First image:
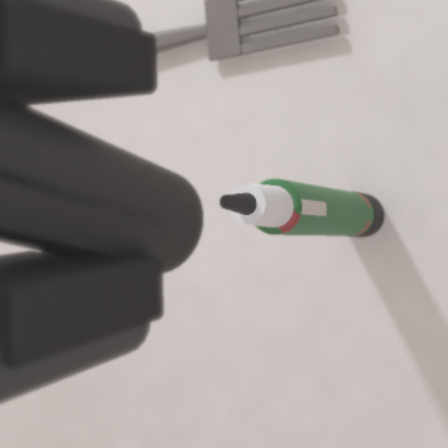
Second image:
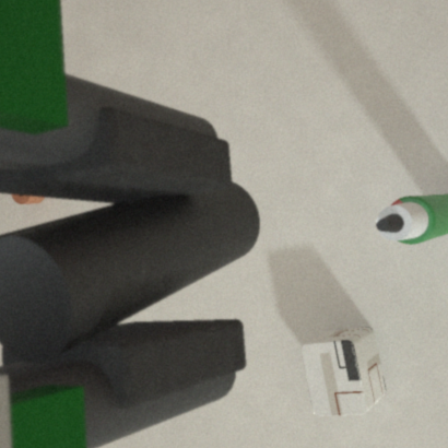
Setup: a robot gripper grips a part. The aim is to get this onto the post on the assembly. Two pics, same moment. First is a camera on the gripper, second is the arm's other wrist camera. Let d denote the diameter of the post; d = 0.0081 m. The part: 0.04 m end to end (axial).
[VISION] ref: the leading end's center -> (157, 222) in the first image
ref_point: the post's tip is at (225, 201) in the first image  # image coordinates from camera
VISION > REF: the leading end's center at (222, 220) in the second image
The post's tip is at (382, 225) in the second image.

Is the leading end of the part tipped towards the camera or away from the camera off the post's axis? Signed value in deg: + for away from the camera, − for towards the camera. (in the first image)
-1
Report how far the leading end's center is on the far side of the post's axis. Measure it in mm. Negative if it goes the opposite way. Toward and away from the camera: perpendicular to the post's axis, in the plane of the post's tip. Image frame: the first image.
-11
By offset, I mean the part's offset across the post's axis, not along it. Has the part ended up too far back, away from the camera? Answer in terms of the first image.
No
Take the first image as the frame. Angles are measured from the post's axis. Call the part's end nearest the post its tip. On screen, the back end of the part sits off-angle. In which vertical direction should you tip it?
Down
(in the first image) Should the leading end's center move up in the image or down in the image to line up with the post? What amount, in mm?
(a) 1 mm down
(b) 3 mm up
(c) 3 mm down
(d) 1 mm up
b
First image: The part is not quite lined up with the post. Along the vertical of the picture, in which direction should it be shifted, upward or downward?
Upward
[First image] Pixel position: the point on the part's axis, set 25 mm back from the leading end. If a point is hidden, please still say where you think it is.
(21, 177)
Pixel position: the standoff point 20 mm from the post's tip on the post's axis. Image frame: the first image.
(169, 196)
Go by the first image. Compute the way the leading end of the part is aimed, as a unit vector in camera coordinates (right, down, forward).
[0.56, 0.25, 0.79]
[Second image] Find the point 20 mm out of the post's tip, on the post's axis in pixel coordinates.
(349, 231)
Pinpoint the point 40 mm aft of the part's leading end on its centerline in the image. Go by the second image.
(25, 299)
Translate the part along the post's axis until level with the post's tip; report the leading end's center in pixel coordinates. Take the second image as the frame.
(326, 210)
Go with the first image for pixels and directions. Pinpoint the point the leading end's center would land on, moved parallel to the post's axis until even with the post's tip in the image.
(288, 227)
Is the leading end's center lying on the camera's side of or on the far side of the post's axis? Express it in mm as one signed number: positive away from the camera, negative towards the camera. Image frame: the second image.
+11
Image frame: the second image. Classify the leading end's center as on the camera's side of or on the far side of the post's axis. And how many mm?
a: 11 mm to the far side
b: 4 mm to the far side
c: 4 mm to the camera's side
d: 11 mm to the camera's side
a
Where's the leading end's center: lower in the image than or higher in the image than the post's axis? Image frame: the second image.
higher
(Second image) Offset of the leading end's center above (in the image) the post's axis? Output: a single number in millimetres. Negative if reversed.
+4
